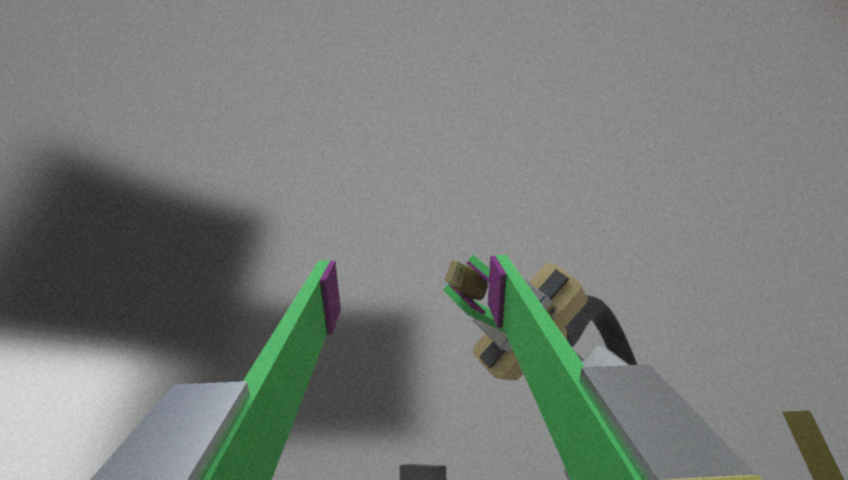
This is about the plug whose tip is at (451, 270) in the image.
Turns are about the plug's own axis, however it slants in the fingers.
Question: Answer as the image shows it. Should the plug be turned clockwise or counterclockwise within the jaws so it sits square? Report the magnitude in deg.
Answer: clockwise, 25°
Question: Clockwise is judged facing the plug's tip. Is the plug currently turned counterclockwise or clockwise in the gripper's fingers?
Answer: counterclockwise
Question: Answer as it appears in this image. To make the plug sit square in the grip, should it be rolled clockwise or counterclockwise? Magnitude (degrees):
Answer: clockwise, 25°
